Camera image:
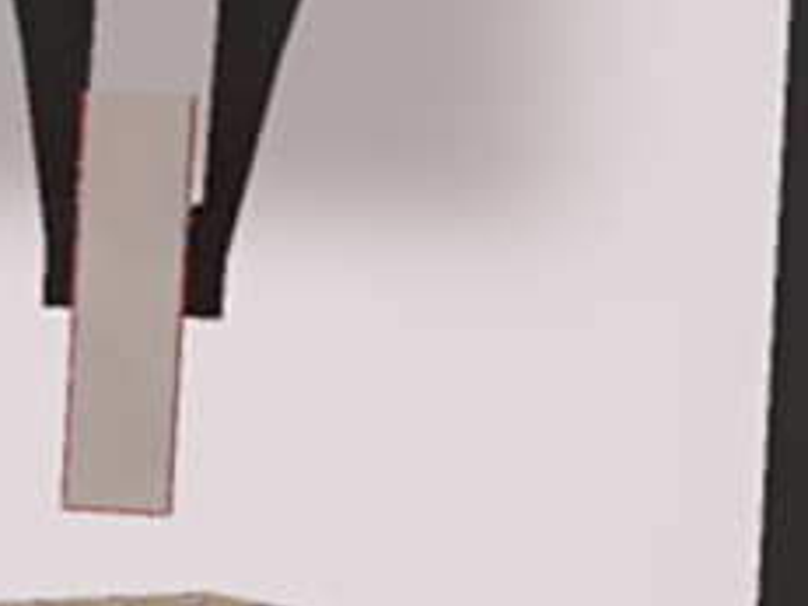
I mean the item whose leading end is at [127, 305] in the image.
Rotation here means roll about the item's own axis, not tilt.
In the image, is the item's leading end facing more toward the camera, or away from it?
toward
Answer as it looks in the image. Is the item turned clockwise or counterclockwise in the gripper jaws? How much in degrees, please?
counterclockwise, 1 degree
